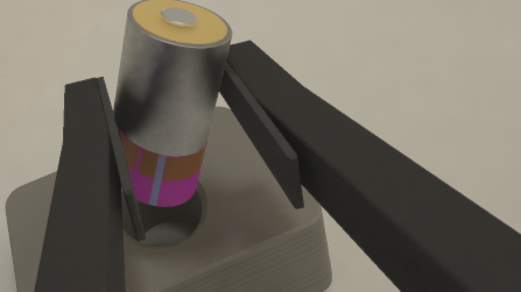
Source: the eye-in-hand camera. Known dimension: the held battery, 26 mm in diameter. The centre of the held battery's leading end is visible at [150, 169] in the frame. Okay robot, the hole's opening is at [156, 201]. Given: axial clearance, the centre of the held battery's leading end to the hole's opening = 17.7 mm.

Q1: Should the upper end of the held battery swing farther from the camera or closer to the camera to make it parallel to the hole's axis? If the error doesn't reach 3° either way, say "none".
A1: none

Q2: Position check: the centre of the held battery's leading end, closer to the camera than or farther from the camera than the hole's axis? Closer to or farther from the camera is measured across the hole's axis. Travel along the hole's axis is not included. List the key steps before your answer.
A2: Lower end at [150, 169], hole at [156, 201]
Gap along the axis ≈ 17.7 mm
Pushed straight in, it lands at [163, 211]
Its miss has a component of 11.9 px closer to the camera
Scale that way ≈ 2.95 px/mm
Offset = 11.9 / 2.95 = 4.0 mm
=> Closer

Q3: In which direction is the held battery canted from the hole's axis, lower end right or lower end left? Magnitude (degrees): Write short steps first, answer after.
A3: Lower end at [150, 169]
50 mm back along its center line: [178, 19]
If it were straight, that would be at [105, 28]
The difference has a component of 72.9 px right
At about 3.9 px/mm, that's 72.9 / 3.9 = 18.7 mm
Its upper end leans asin(18.7 / 50) = 22° that way, so its lower end points left
=> Left, 22°

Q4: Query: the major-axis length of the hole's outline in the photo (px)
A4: 86 px

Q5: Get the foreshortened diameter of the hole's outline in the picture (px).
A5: 76 px

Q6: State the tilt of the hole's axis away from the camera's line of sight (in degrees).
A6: 39°
